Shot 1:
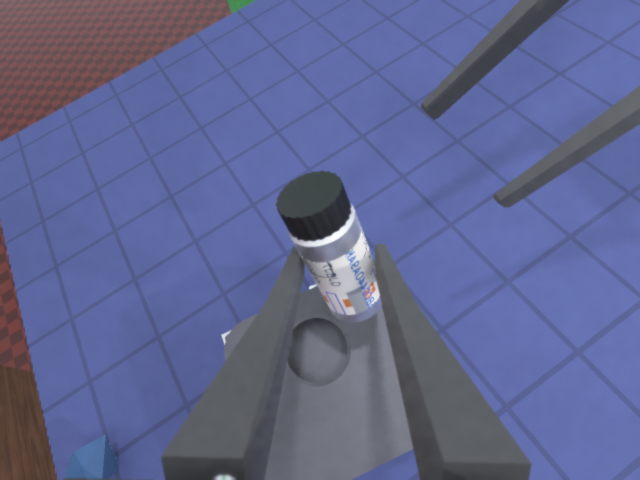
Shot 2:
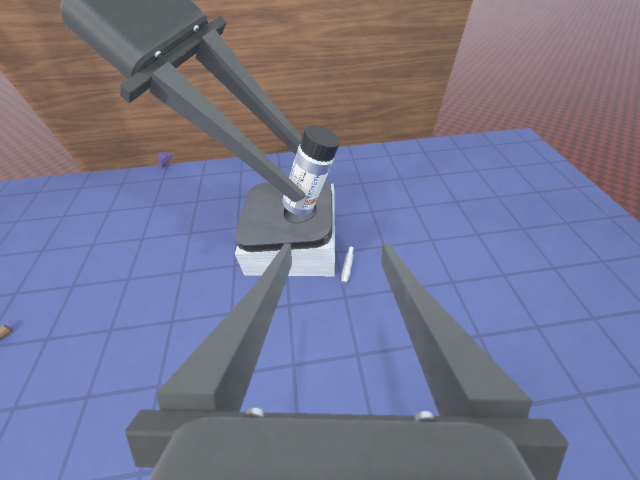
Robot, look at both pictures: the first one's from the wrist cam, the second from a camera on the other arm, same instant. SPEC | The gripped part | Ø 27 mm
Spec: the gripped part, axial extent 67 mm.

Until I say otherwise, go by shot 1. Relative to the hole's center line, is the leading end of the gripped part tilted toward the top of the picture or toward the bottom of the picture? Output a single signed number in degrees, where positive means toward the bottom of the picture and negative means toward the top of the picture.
23
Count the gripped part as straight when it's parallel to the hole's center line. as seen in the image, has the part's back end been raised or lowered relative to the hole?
it's been raised.
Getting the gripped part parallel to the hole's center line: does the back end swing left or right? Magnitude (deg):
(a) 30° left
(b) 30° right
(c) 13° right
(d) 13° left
c
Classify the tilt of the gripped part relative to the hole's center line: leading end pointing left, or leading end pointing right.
Right
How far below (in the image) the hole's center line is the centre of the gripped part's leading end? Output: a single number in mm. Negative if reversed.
-19.1
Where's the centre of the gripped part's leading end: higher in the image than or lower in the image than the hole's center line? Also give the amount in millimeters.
19.1 mm higher
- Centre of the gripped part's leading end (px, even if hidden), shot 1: (357, 300)
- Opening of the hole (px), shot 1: (316, 349)
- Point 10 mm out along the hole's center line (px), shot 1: (313, 347)
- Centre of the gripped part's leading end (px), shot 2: (297, 205)
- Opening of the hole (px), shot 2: (299, 209)
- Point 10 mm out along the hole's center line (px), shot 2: (297, 202)
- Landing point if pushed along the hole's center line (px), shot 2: (304, 231)
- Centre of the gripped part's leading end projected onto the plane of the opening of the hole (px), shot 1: (359, 313)
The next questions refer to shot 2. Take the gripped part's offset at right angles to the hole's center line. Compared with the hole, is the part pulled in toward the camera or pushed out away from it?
Pulled in
